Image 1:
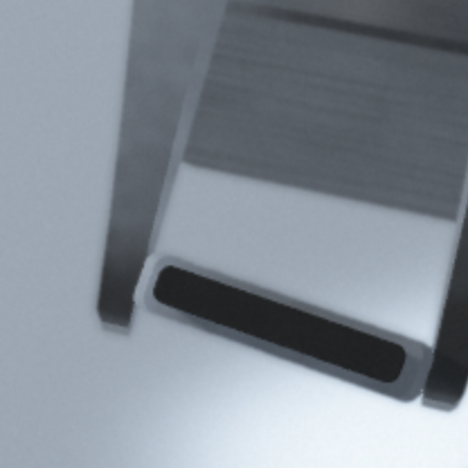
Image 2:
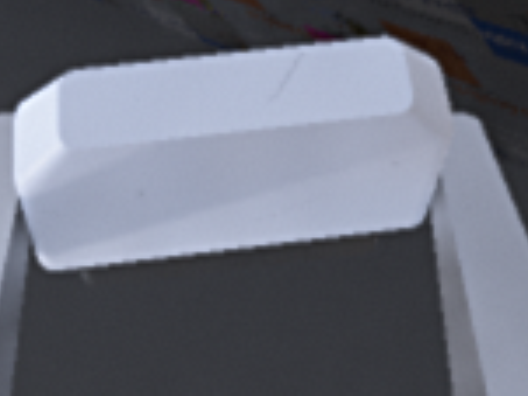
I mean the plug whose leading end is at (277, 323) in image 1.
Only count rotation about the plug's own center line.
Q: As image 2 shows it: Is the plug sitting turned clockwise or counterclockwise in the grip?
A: Counterclockwise
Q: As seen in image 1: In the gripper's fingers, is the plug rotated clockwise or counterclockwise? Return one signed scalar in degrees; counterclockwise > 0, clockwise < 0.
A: -6.5
